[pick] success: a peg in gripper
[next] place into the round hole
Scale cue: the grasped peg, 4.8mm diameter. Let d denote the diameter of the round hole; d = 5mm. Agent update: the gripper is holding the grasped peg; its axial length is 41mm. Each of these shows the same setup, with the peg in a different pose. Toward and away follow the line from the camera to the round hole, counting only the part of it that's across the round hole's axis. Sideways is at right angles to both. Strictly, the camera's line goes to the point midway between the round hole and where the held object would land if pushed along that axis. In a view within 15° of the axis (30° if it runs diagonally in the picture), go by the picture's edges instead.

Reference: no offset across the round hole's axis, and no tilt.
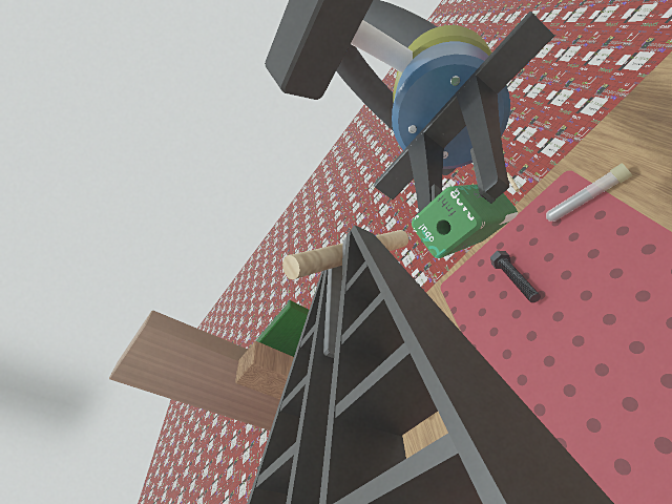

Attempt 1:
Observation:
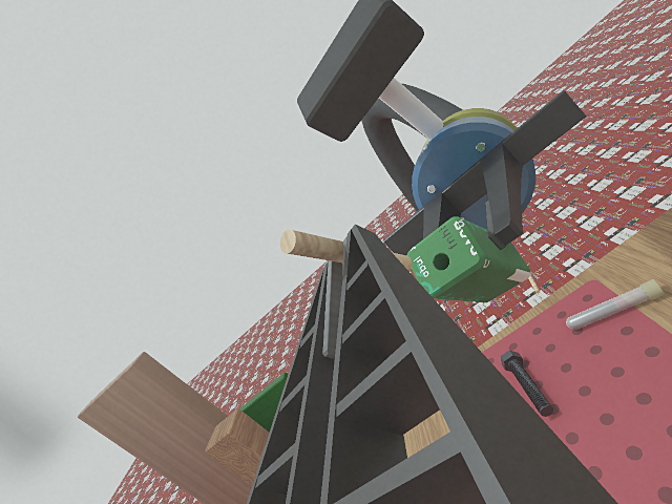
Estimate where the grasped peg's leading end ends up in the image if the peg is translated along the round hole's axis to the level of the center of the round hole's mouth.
(425, 268)

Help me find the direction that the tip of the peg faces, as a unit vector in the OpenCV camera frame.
[0.67, 0.14, 0.73]

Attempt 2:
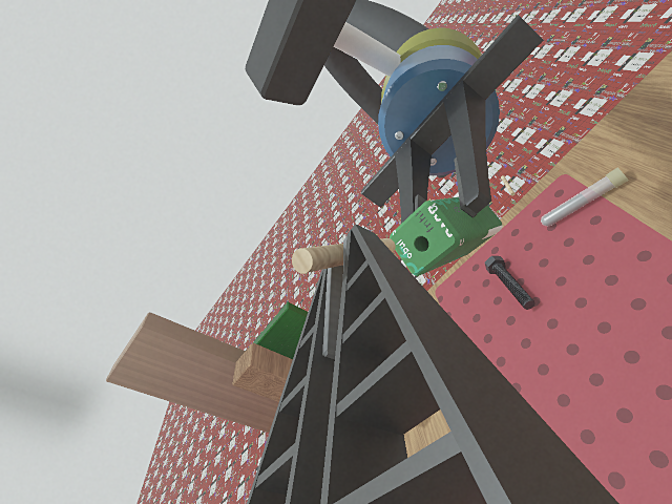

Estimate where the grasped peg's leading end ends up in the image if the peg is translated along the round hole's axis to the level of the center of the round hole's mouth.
(415, 238)

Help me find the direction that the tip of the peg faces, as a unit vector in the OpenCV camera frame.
[0.49, -0.07, 0.87]

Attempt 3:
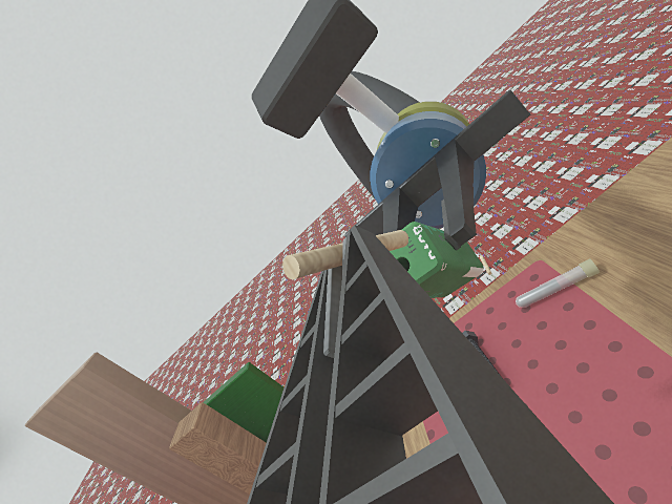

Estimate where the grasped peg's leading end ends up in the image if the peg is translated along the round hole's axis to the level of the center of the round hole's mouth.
(415, 241)

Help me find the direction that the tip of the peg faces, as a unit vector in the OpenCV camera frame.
[0.63, -0.16, 0.76]

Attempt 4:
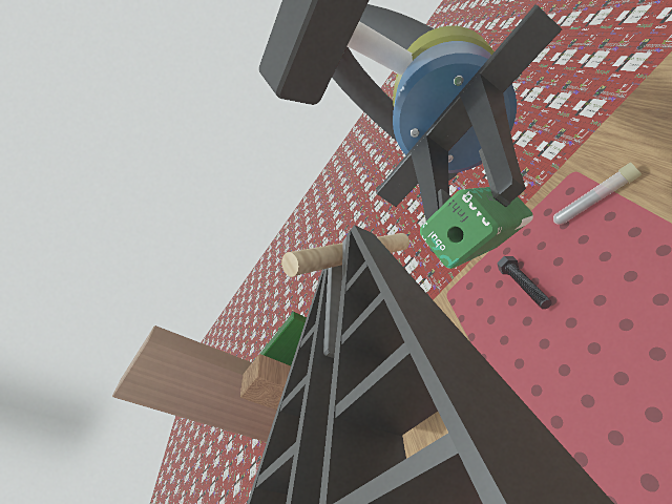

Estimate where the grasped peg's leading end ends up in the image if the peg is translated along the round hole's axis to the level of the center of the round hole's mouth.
(433, 233)

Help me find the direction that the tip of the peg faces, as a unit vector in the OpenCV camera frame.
[0.64, -0.12, 0.76]

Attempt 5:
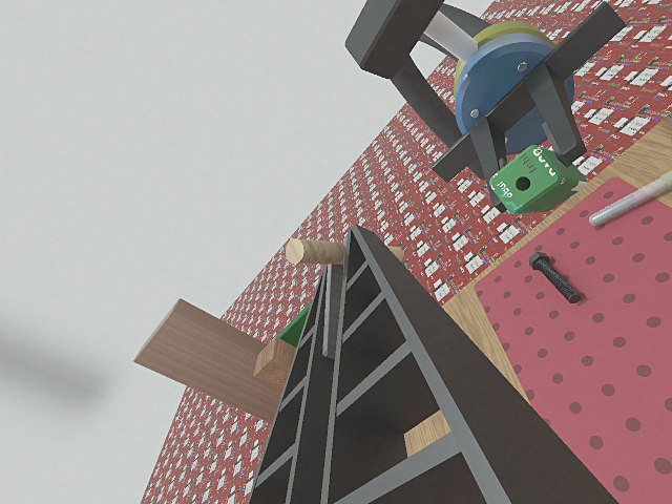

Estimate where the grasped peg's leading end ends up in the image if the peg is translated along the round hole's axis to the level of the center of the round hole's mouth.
(480, 240)

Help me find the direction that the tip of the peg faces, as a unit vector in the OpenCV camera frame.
[0.58, 0.03, 0.81]

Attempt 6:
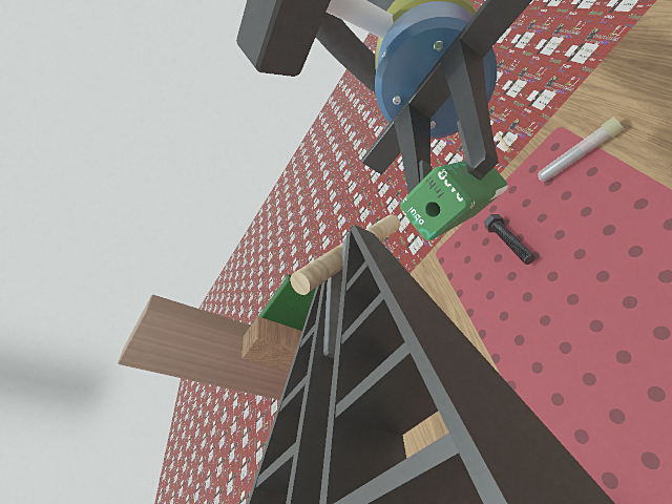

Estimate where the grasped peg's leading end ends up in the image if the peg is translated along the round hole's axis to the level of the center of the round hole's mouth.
(430, 207)

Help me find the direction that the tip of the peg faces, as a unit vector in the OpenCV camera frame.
[0.53, -0.34, 0.78]

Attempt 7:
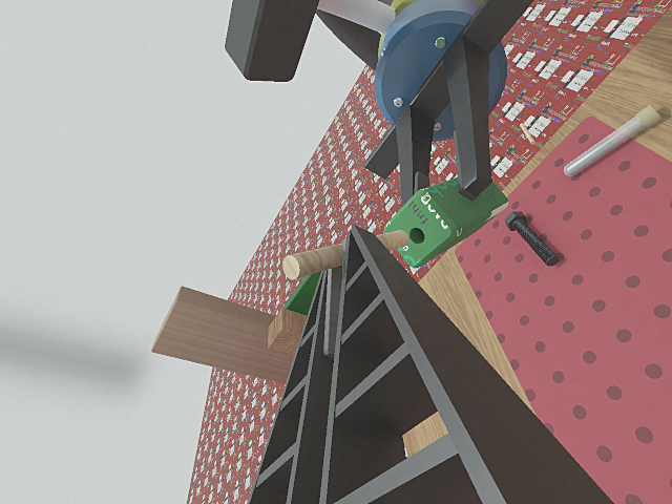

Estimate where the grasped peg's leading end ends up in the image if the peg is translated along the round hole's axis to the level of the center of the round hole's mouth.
(418, 230)

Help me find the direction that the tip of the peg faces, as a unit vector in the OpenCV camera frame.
[0.63, -0.16, 0.76]
